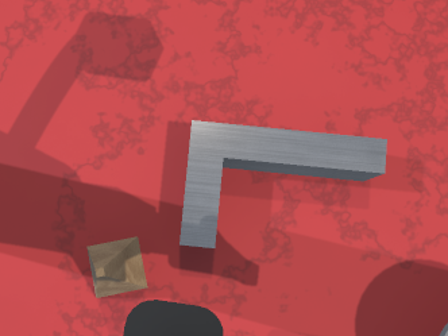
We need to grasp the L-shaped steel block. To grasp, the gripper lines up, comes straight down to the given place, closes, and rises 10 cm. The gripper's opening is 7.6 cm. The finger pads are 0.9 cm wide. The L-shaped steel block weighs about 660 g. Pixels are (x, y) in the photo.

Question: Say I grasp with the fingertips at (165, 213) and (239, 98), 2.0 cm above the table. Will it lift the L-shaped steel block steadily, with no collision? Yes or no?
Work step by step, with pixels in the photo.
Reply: Way in: clear.
The fingers overlap it by 1.1 cm from their tips.
They meet a corner or a slope.
That's too steep for friction to hold.
Answer: No
